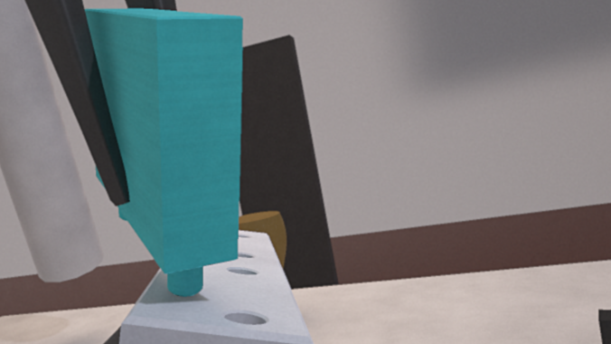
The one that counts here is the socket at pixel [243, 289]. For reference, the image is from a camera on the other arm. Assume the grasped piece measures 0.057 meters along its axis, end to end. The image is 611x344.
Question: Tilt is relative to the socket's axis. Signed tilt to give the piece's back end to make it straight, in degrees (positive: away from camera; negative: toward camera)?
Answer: +16.5°
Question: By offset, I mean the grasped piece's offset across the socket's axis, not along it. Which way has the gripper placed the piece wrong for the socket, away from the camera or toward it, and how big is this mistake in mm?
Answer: Away from the camera, 10 mm.
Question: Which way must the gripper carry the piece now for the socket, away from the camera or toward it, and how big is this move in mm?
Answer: Toward the camera, 10 mm.
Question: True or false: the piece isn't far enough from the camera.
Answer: False
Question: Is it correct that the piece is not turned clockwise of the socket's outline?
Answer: Yes
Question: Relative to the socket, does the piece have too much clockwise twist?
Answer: No.
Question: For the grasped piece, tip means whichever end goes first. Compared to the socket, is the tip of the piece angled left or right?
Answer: Right.
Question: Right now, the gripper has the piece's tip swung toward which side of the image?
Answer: Right
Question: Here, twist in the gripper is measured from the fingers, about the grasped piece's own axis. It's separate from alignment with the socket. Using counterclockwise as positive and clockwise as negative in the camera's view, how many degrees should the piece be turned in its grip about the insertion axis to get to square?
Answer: +26.3°
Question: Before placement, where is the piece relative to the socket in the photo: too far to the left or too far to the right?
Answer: It's too far to the left.
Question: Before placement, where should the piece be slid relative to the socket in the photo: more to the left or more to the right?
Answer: It should be slid more to the right.
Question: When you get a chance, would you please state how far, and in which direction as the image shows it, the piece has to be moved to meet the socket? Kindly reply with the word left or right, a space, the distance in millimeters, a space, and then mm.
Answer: right 23 mm
